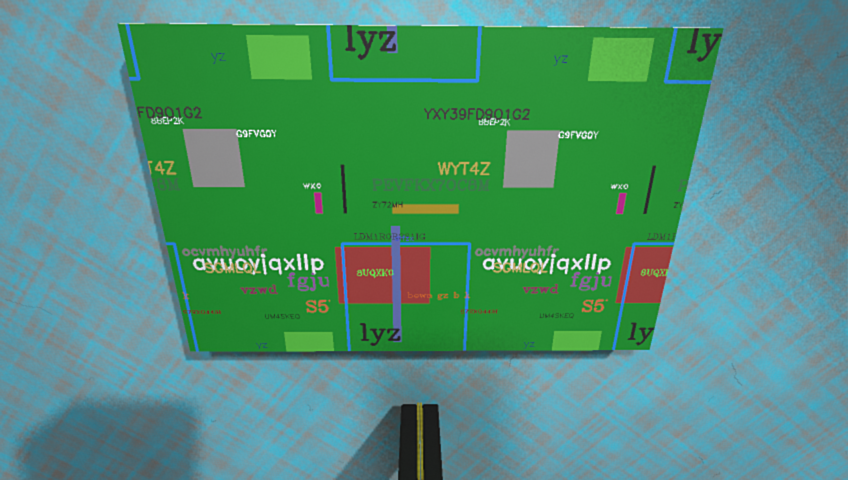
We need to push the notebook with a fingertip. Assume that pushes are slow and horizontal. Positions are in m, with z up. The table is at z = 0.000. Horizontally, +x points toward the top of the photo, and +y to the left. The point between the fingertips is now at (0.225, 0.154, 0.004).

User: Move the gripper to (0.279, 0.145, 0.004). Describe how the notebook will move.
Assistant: It slides, and turns counterclockwise by about 5° (seen from above).

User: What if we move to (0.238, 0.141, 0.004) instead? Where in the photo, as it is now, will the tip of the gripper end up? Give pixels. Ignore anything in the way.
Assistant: (460, 382)

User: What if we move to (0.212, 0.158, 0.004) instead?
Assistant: (407, 448)
